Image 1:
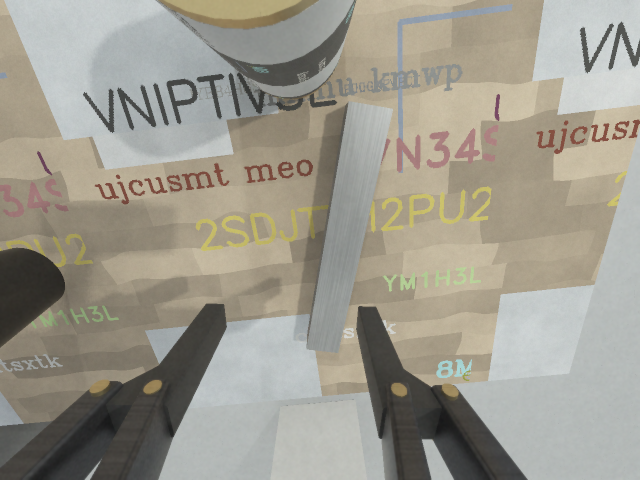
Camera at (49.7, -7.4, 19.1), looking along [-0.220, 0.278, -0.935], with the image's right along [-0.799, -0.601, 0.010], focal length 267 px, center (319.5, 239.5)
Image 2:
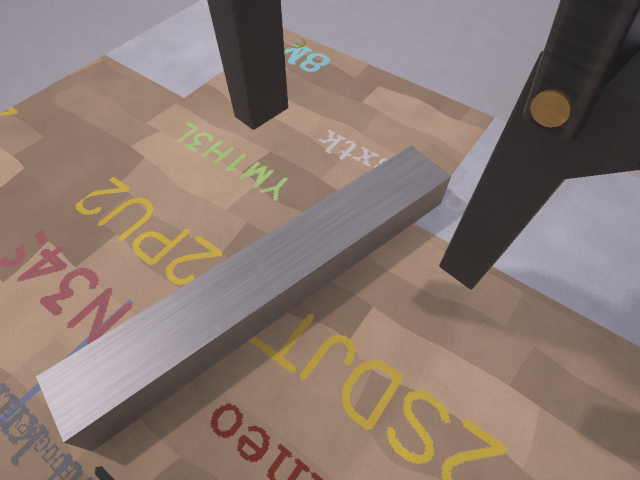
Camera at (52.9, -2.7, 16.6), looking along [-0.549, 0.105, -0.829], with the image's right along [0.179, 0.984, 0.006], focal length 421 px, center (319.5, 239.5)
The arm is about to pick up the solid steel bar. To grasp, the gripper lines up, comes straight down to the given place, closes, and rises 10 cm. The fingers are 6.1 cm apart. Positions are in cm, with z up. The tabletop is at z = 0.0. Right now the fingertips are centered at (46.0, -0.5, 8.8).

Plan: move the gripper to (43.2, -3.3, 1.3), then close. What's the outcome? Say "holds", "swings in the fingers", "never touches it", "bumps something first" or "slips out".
holds
